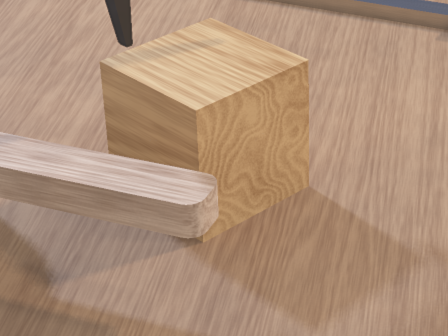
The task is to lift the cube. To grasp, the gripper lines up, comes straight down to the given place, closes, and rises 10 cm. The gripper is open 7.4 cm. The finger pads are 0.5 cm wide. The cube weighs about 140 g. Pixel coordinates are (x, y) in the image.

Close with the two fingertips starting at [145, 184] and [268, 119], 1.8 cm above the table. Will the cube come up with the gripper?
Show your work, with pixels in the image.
Way in: clear.
The fingers overlap it by 4.3 cm from their tips.
Width at the pads: 6.0 cm
Once gripped, the pads press on it head-on.
Weight: about 140 g
Center of mass: [207, 125], 0.2 cm horizontally from the middle of where it's gripped
The pads can hold that.
Answer: Yes.
